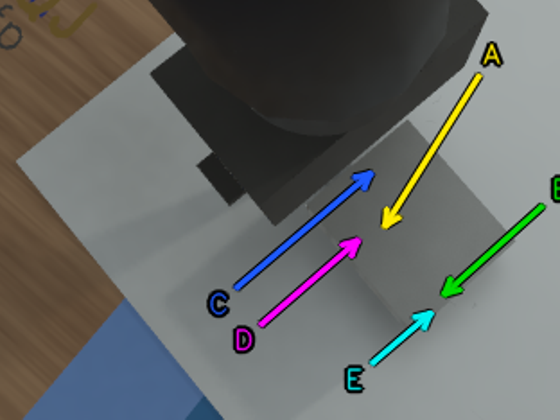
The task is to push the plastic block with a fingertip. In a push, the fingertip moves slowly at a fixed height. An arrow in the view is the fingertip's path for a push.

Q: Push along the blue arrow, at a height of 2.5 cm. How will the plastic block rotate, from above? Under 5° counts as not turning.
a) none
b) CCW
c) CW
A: c
